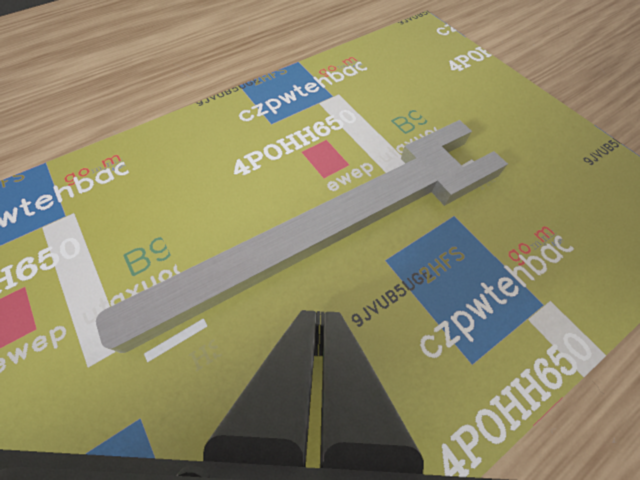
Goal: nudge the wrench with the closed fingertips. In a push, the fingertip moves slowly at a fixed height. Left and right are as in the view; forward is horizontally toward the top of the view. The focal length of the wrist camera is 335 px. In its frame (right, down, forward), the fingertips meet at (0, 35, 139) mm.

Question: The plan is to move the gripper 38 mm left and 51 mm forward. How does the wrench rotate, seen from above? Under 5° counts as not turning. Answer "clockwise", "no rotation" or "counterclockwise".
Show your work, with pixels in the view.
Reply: The push goes from (319, 325) to (240, 220).
In the view, it goes mostly up.
The center of mass is at (338, 218).
The push's line passes left of the center of mass.
Pushing up, left of the center of mass, turns it clockwise.
Answer: clockwise
